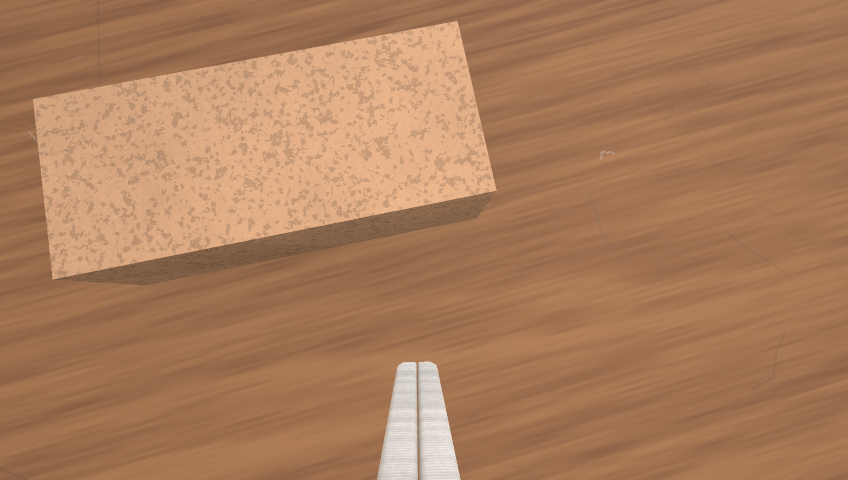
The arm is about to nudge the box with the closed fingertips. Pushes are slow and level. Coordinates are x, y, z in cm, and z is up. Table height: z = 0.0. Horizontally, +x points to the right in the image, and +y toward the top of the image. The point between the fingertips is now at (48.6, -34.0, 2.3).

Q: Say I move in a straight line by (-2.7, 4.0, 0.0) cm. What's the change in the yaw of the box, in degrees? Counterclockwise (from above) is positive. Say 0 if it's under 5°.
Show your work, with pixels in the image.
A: The push goes from (417, 374) to (291, 185).
In the image, it goes mostly up.
The center of mass is at (285, 166). Projected to the push's height, it's at (276, 158).
The push's line passes through the center of mass.
Pushing up, through the center of mass, slides it with almost no turn.
Answer: 0

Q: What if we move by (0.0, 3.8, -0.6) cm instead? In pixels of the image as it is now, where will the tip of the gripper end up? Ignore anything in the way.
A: (417, 200)

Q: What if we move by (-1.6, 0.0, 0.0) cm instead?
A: (338, 374)
